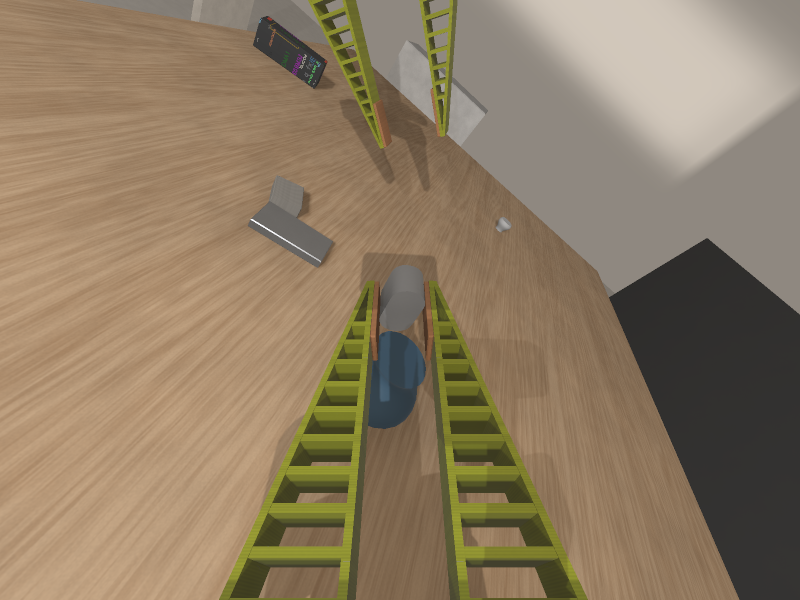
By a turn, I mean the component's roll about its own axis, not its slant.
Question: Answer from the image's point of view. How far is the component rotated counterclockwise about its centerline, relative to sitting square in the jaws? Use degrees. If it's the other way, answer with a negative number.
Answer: -23.5
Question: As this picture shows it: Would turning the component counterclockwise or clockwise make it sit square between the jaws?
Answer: Counterclockwise
